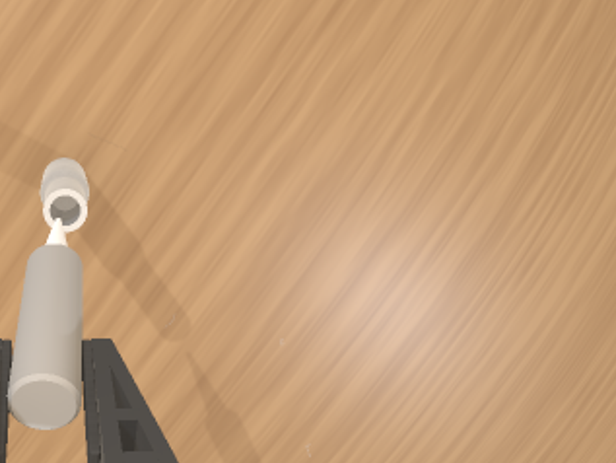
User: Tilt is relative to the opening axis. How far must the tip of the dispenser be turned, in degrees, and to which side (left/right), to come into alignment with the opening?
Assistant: 2 degrees, left

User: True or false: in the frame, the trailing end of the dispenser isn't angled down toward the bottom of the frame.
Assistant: False

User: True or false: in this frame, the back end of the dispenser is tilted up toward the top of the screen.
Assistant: False

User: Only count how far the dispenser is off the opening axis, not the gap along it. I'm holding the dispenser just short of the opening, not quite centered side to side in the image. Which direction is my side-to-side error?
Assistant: Leftward.
